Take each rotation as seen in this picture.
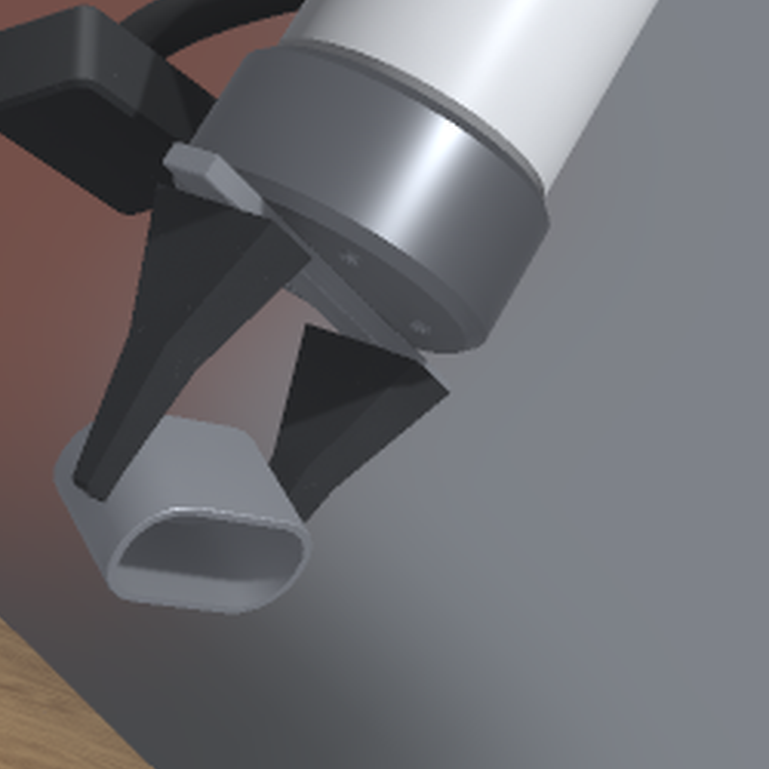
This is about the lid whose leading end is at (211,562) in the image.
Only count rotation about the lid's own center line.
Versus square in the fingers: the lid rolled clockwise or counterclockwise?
counterclockwise

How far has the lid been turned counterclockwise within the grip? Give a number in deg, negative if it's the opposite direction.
24
